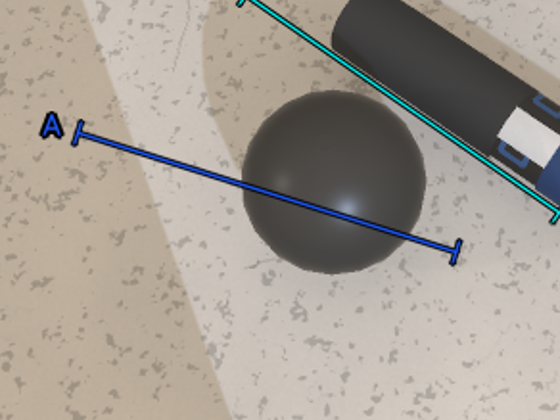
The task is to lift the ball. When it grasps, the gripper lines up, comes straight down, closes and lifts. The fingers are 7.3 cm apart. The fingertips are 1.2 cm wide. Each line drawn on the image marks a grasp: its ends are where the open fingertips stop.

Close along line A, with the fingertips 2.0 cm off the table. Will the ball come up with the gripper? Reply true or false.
true
